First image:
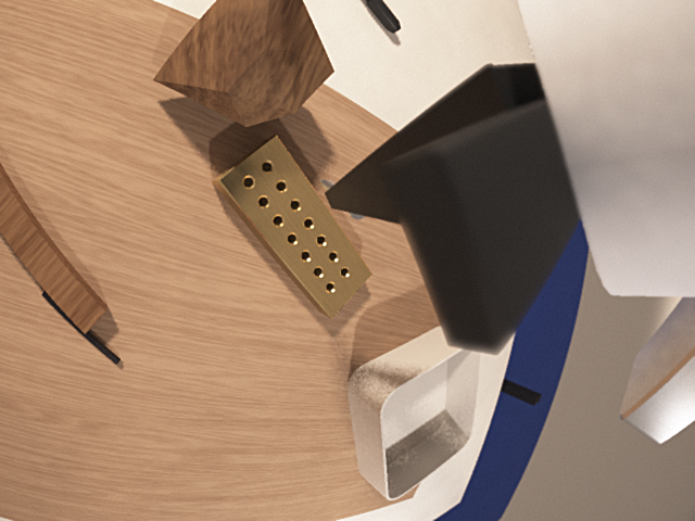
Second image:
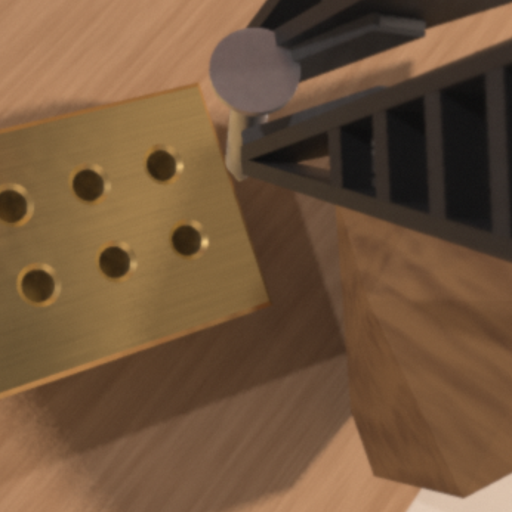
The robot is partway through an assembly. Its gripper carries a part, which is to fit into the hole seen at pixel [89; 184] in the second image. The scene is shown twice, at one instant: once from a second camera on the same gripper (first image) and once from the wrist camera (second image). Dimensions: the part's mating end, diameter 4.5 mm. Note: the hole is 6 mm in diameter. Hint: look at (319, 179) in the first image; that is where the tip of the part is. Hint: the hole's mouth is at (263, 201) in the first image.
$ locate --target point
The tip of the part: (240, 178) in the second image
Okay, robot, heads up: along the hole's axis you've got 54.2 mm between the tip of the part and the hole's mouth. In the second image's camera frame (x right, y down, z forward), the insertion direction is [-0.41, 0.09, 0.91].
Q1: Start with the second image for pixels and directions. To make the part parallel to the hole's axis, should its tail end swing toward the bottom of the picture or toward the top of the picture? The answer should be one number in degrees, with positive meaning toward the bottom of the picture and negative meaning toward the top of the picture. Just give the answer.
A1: 7
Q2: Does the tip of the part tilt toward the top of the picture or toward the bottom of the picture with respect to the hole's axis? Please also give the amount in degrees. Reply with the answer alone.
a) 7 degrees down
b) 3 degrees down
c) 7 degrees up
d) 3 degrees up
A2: a
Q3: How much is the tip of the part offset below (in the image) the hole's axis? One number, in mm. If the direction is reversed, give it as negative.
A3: 10.2
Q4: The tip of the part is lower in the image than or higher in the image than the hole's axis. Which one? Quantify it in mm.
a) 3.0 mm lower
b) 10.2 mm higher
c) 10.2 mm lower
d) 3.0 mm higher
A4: c
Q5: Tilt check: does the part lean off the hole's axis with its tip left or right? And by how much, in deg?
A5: right, 19 degrees
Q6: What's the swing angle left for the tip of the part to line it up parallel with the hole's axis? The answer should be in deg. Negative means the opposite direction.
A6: 19
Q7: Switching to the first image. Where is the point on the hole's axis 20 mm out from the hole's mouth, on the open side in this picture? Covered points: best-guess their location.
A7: (276, 201)
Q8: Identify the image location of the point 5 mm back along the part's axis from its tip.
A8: (325, 183)
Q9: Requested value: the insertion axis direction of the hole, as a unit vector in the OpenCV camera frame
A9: [-0.56, -0.16, 0.81]
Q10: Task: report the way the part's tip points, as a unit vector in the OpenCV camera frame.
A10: [-0.51, -0.49, 0.70]
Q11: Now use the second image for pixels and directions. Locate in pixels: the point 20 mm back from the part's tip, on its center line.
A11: (247, 121)
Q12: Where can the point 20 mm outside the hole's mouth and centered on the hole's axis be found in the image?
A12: (120, 158)
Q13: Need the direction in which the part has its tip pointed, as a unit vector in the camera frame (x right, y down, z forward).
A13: [-0.08, 0.21, 0.97]
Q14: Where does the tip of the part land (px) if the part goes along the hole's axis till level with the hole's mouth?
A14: (128, 242)
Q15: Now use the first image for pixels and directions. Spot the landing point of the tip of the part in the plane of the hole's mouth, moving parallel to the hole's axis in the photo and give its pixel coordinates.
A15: (275, 184)
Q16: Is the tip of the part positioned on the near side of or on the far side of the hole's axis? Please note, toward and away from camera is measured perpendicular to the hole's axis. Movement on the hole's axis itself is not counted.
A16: far side
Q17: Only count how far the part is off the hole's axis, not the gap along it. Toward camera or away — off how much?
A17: 7.9 mm away from the camera.
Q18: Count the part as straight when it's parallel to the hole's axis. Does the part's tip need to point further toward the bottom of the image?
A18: Yes
